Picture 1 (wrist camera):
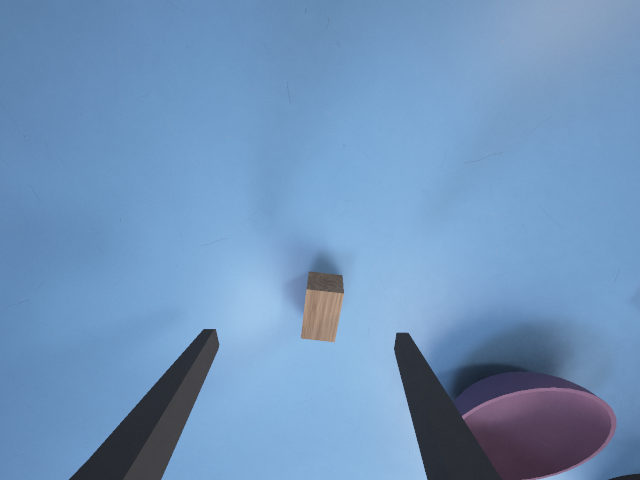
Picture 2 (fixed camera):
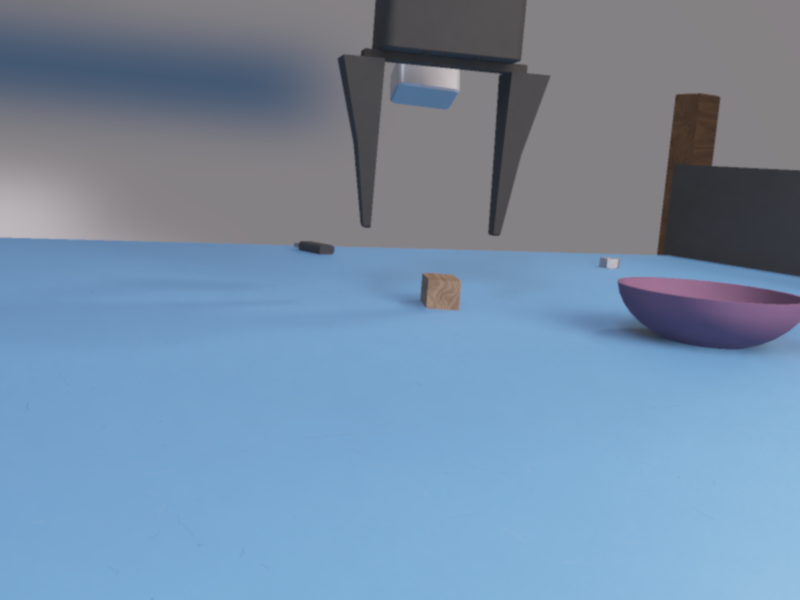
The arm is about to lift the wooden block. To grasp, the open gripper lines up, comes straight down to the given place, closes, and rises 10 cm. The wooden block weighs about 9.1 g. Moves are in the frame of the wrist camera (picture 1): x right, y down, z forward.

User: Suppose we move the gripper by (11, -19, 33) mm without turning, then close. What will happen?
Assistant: It's held firmly, and lifts cleanly.
